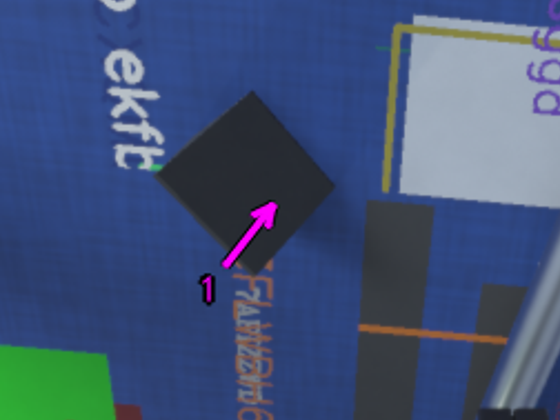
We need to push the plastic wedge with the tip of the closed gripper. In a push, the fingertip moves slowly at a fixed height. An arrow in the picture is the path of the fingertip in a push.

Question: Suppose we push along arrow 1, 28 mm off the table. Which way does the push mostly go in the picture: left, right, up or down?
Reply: up

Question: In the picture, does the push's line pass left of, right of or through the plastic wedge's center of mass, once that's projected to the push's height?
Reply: Right of it

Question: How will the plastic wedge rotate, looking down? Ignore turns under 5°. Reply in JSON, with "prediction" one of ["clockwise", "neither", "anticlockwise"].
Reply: {"prediction": "anticlockwise"}
